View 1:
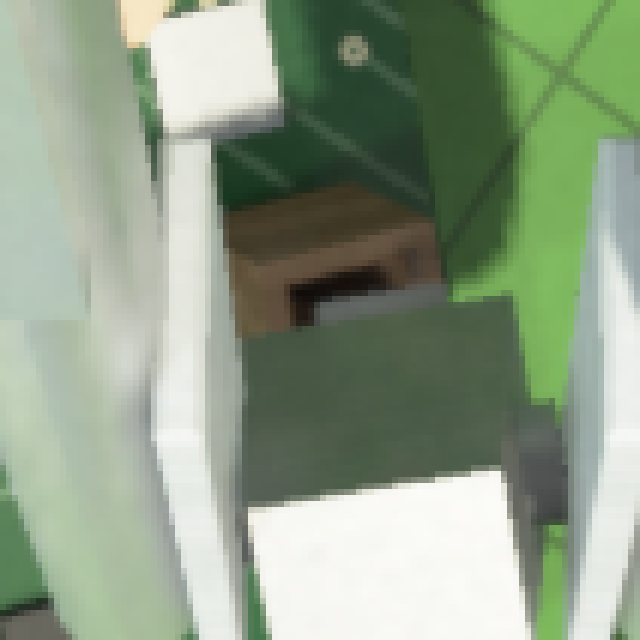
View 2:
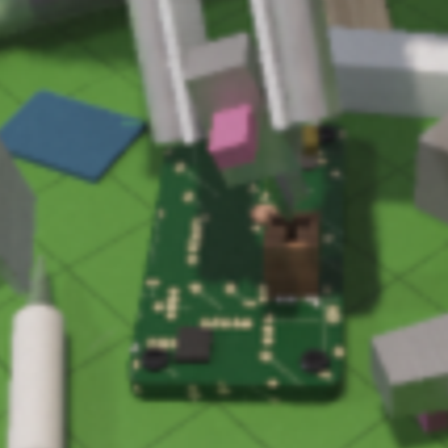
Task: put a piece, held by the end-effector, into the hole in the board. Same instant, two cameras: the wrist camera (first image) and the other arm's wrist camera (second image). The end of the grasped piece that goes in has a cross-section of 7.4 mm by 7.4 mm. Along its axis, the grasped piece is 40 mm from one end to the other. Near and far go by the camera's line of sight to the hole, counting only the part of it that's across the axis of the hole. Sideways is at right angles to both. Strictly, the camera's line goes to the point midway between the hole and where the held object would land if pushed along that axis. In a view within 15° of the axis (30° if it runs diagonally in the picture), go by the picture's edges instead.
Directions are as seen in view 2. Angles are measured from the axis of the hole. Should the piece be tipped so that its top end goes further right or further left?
right
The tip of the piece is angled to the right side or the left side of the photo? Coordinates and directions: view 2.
It is angled to the right side.
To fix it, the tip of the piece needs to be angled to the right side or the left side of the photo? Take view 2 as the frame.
It needs to be angled to the left side.
